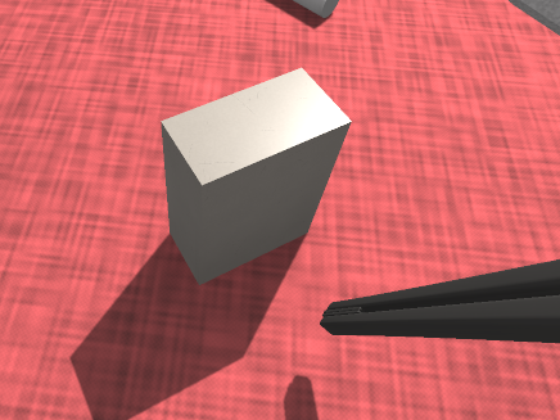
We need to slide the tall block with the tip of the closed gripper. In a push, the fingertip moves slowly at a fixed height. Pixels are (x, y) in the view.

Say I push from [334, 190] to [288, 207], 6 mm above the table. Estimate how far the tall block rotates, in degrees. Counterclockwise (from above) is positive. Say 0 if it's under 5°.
0
